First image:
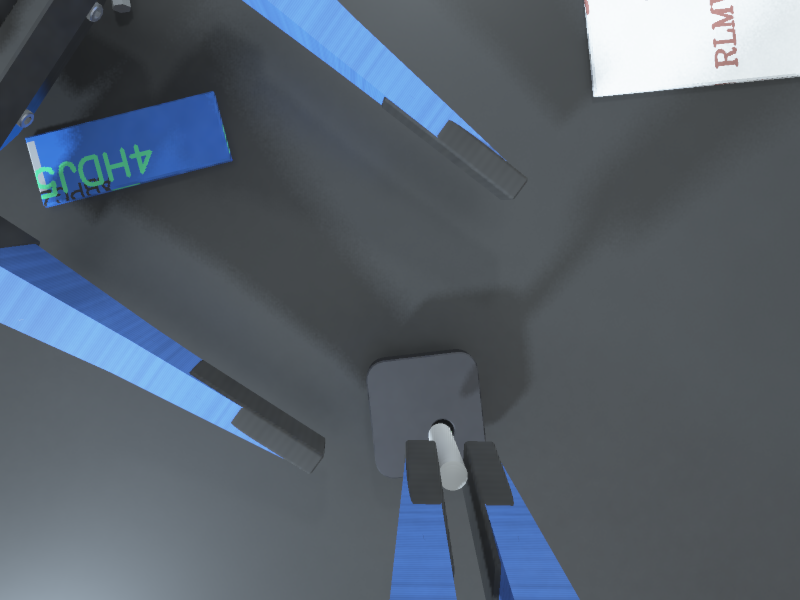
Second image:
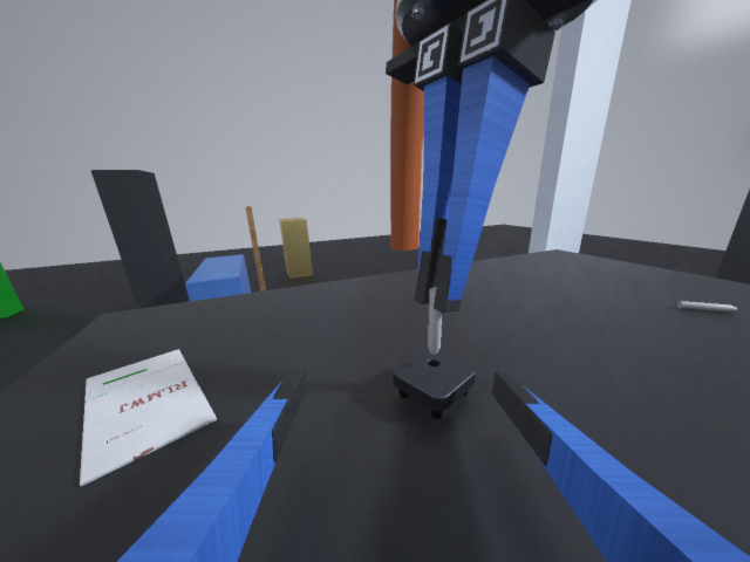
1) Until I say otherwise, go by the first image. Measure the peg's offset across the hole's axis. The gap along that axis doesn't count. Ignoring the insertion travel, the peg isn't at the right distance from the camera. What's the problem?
It's too close to the camera.

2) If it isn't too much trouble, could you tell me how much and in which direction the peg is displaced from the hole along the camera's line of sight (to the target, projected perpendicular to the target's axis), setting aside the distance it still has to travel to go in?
2.4 mm toward the camera

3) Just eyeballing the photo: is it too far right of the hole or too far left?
It's too far left.
